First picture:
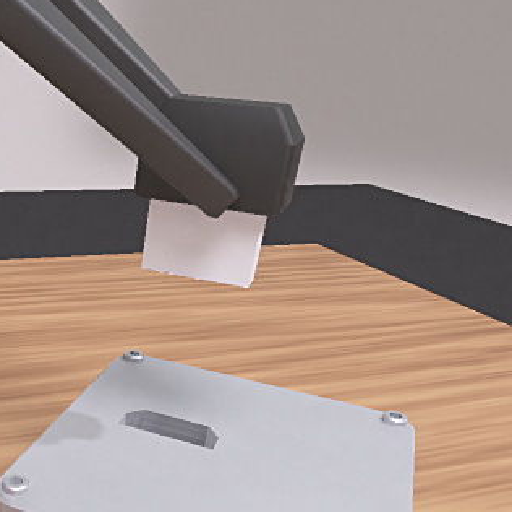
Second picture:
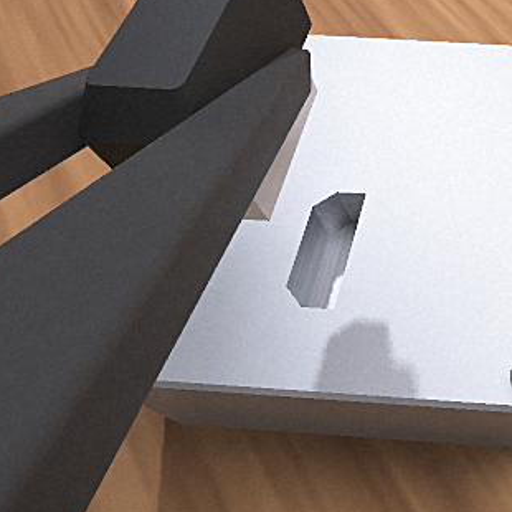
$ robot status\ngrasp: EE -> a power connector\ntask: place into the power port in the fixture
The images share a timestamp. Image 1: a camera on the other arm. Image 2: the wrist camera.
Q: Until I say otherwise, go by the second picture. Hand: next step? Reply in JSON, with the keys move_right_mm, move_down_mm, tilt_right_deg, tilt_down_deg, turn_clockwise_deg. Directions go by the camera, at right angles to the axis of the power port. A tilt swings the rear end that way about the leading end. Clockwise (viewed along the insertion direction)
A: {"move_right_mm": 0.0, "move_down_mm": 0.0, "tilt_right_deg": 0, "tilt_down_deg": 0, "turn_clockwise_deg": 0}
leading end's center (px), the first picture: x=198, y=272
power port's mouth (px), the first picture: x=170, y=426
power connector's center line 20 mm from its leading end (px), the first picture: x=215, y=179
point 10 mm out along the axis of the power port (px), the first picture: x=176, y=391
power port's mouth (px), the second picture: x=325, y=246
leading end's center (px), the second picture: x=264, y=149
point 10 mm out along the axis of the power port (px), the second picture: x=312, y=226
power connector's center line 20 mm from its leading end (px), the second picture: x=220, y=80
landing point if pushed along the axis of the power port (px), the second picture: x=325, y=246
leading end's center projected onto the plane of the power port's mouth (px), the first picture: x=170, y=426

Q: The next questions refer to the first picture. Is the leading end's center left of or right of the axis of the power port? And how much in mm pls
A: 0.0 mm

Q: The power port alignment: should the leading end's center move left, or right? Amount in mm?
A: 0.0 mm
